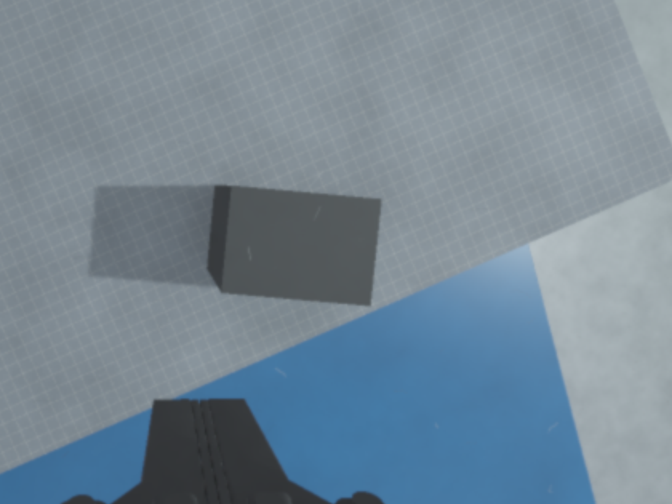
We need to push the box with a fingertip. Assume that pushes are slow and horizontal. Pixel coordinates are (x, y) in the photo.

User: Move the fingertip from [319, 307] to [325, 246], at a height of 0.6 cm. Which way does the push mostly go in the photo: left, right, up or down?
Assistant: up

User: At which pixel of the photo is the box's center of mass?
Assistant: [283, 238]

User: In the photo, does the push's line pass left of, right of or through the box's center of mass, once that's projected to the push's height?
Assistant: Right of it

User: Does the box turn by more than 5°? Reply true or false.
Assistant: true
